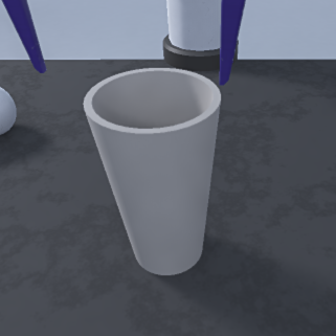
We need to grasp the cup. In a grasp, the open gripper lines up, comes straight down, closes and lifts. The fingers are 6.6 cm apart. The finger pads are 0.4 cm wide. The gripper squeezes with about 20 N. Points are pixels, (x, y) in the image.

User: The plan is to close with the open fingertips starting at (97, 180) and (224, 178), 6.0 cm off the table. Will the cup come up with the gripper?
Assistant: Yes
